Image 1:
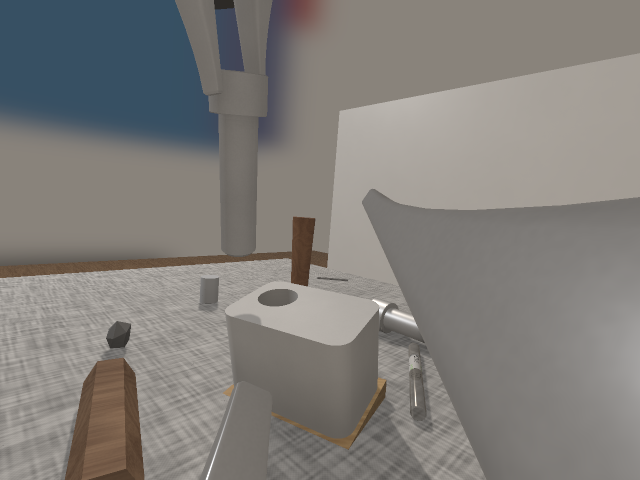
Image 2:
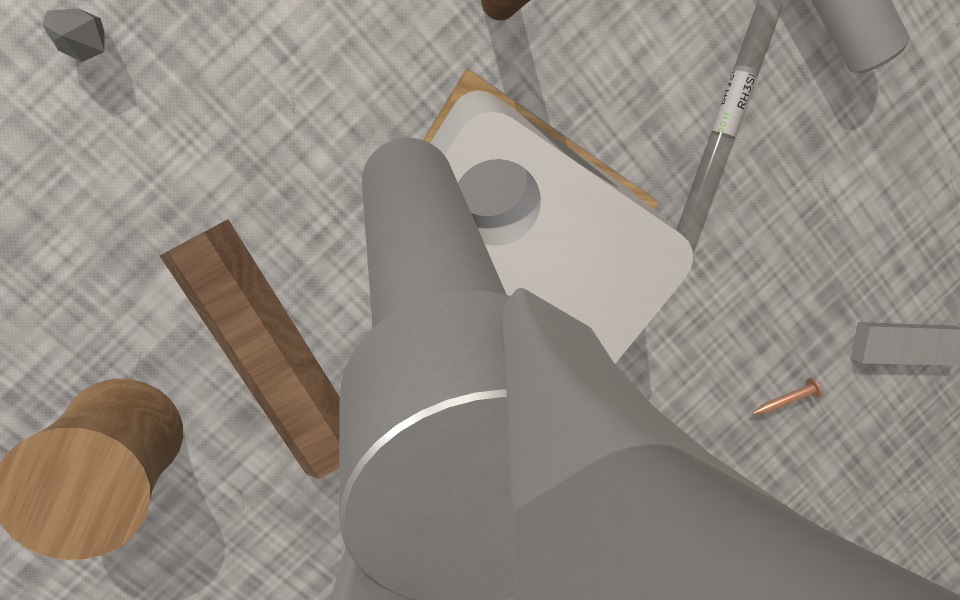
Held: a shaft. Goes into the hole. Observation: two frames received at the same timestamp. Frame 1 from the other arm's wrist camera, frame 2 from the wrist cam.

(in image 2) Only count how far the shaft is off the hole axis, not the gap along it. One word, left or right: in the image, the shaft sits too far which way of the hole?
left

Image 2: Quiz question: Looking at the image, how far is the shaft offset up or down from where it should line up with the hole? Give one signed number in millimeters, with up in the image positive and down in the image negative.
+13.5 mm

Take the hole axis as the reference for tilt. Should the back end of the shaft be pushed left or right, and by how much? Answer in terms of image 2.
Left, 6°

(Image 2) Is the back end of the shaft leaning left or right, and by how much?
Right, 6°

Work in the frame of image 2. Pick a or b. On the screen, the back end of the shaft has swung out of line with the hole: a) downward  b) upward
a

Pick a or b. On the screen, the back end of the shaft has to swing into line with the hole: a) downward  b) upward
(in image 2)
b
